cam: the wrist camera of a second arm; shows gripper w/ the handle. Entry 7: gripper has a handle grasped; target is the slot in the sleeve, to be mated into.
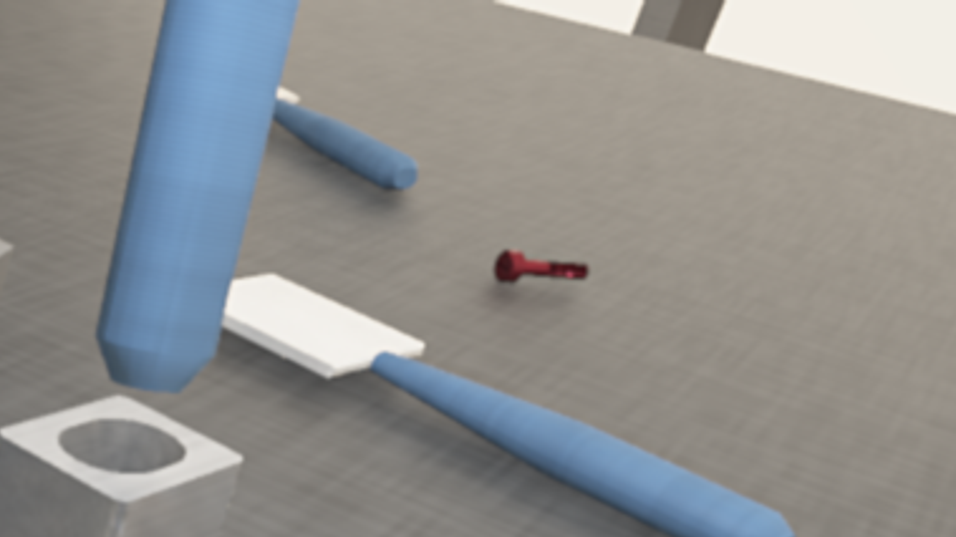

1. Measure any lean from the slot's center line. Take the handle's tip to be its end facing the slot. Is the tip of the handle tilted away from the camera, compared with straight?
No
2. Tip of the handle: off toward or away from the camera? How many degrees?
Toward, 13°
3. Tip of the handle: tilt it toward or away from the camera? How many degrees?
Away, 13°
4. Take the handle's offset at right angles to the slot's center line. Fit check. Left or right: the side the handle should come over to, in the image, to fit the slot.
Left
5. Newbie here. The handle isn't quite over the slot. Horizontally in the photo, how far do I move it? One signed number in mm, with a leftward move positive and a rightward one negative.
+0.8 mm
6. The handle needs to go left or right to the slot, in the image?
Left
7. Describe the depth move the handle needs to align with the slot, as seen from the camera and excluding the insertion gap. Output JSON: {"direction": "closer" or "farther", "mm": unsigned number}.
{"direction": "farther", "mm": 2.5}
